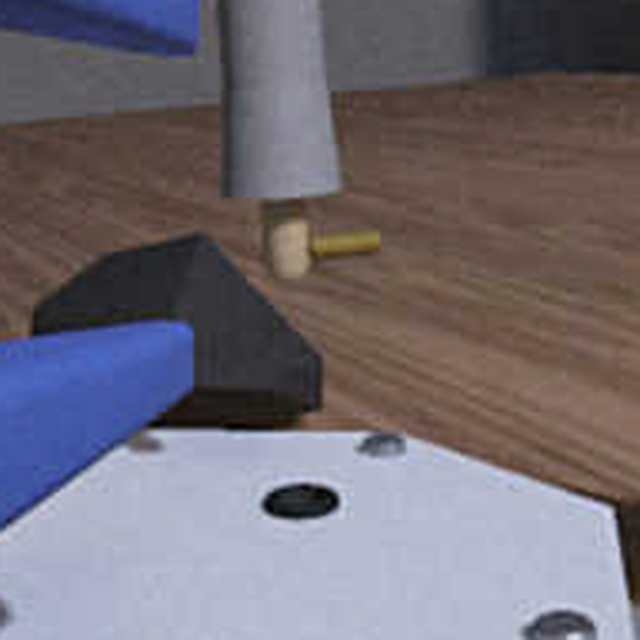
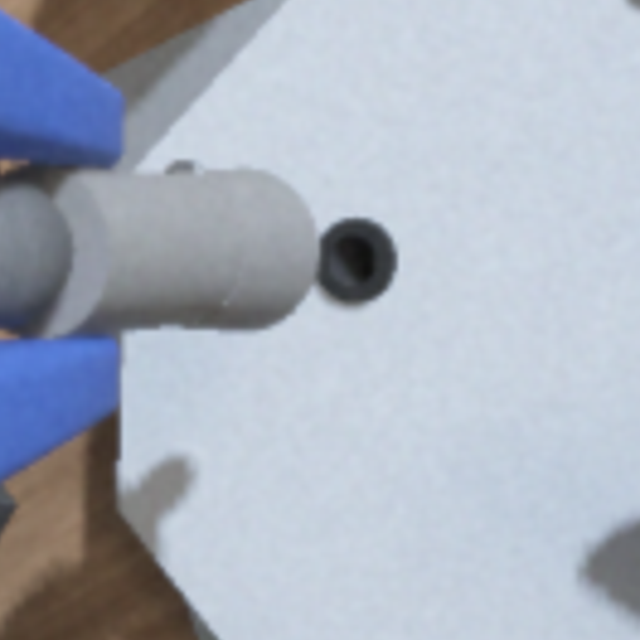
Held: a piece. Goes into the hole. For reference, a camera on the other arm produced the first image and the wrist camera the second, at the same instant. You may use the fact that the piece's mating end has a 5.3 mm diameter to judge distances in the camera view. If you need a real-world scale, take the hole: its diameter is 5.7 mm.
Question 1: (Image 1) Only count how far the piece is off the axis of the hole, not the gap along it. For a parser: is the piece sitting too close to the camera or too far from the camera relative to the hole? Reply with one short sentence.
It is too close to the camera.

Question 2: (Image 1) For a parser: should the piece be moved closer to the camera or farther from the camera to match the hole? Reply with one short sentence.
It should be moved farther from the camera.

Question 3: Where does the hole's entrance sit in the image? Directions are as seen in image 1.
(300, 495)

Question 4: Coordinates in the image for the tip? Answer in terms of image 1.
(287, 274)

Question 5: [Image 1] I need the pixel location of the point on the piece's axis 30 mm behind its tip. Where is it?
(269, 14)

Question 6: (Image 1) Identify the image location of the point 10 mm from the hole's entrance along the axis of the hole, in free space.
(296, 416)

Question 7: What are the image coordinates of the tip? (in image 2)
(290, 249)

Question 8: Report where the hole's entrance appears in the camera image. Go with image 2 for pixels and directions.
(352, 260)

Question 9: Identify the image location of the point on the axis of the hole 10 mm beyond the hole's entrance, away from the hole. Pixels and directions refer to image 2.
(317, 259)

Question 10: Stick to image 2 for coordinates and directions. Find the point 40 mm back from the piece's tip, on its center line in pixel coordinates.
(47, 251)

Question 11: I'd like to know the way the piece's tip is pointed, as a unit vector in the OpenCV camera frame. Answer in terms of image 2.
[0.50, -0.01, 0.87]

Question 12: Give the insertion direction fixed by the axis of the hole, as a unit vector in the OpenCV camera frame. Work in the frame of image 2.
[0.49, 0.00, 0.87]

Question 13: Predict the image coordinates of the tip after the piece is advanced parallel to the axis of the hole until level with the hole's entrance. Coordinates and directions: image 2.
(396, 252)

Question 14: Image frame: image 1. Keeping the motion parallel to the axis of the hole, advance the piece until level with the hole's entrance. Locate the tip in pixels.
(301, 510)
